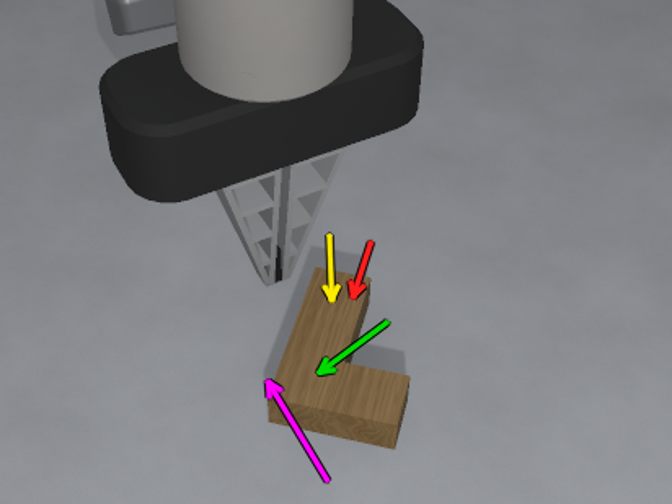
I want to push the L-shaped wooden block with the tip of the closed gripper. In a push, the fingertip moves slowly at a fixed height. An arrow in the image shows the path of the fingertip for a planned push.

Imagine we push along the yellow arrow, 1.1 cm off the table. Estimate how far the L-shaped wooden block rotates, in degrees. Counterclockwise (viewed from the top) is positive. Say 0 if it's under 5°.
0
